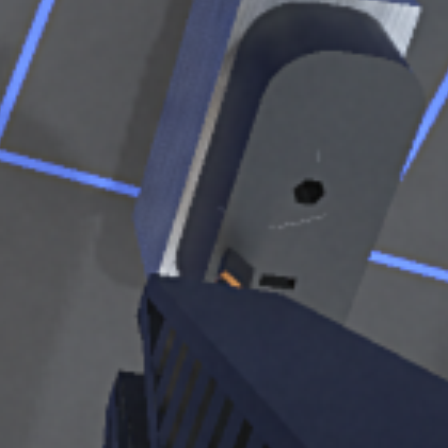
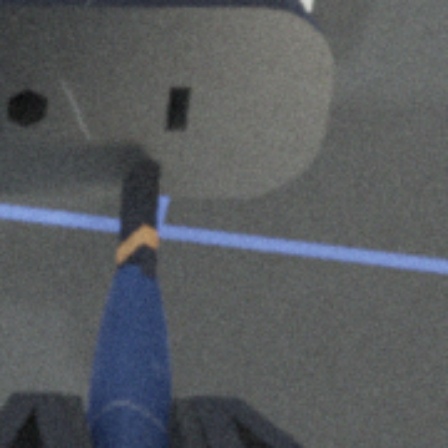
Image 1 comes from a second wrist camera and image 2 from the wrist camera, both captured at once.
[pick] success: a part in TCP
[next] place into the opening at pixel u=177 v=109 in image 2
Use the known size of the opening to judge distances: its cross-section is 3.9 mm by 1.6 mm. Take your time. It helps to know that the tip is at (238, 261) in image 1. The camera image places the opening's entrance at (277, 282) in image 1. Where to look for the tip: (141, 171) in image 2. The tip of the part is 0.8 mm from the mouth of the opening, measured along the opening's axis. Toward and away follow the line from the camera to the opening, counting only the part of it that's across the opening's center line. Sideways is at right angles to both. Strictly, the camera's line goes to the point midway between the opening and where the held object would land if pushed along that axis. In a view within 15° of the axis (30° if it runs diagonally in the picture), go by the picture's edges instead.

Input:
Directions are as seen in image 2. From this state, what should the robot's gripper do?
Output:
Swing the part's back end 16° right and 14° towards the camera, pivoting on its tip. Twist it 28° counterclockwise, as seen from its back end. Shift the part 4.5 mm right and 3.9 mm towards the camera. Then guide it straight in.
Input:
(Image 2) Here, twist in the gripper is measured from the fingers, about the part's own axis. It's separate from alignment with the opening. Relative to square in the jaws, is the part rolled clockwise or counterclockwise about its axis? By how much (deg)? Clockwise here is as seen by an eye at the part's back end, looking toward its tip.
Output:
25° clockwise
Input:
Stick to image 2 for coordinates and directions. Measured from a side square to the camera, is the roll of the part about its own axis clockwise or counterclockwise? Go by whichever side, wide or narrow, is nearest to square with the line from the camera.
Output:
clockwise
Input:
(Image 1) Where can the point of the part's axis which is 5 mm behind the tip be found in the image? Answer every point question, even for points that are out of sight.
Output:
(234, 277)
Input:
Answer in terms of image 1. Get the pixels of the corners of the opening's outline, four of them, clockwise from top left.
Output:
(262, 274), (296, 279), (292, 290), (258, 285)
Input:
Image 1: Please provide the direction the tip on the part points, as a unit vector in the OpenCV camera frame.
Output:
[0.32, -0.23, 0.92]
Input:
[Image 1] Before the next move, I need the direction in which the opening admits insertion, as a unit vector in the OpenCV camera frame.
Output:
[0.03, -0.46, 0.89]
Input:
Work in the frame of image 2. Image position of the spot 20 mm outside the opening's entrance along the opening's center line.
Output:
(231, 239)
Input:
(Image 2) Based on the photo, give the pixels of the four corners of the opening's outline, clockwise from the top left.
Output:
(170, 88), (190, 88), (185, 130), (165, 130)
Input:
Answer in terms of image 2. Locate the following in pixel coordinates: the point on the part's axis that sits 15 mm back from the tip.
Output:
(133, 315)
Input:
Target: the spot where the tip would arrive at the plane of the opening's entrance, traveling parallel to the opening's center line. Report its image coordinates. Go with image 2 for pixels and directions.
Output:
(139, 166)
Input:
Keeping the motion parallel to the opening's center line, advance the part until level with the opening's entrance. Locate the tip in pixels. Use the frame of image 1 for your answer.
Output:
(237, 257)
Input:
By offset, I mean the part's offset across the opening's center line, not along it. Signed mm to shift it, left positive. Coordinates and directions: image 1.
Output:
-3.3 mm
